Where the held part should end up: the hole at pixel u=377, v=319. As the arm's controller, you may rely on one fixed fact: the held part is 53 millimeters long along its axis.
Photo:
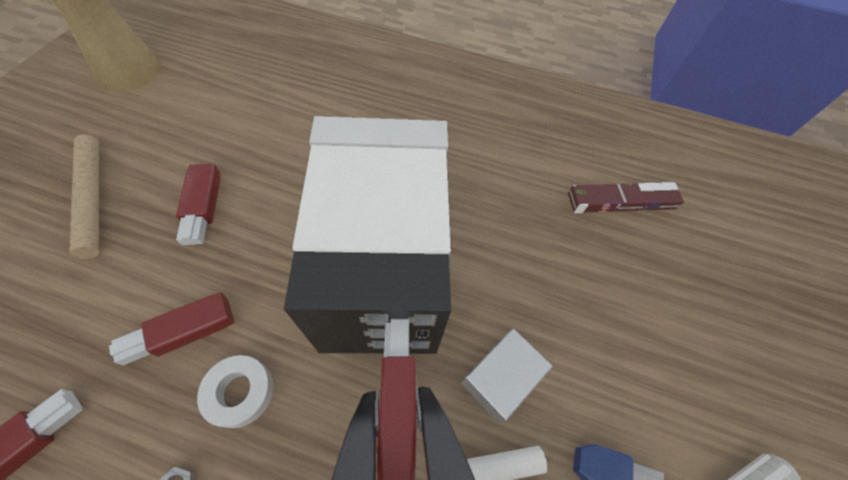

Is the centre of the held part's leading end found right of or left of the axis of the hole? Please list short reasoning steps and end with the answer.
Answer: Tip at (400, 324), hole at (377, 319)
Gap along the axis ≈ 0.7 mm
Pushed straight in, it lands at (400, 323)
Its miss has a component of 23.2 px right
Scale that way ≈ 2.6 px/mm
Offset = 23.2 / 2.6 = 8.9 mm
Answer: Right
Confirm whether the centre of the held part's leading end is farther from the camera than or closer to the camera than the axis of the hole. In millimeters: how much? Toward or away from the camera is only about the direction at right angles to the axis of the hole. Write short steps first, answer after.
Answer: Tip at (400, 324), hole at (377, 319)
Gap along the axis ≈ 0.7 mm
Pushed straight in, it lands at (400, 323)
Its miss has a component of 2.8 px farther from the camera
Scale that way ≈ 0.79 px/mm
Offset = 2.8 / 0.79 = 3.5 mm
Answer: Farther, 3.5 mm
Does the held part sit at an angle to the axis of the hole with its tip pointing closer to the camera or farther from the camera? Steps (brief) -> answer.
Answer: If it were straight, the held part would be seen about 73° from end-on
It's seen about 67° from end-on
Its back end leans 73 - 67 = 6° closer to the camera, so its tip points farther from the camera
Answer: Farther
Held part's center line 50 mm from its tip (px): (396, 475)
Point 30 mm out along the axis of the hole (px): (372, 405)
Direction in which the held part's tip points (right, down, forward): [-0.02, -0.81, 0.58]
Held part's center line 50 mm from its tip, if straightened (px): (396, 475)
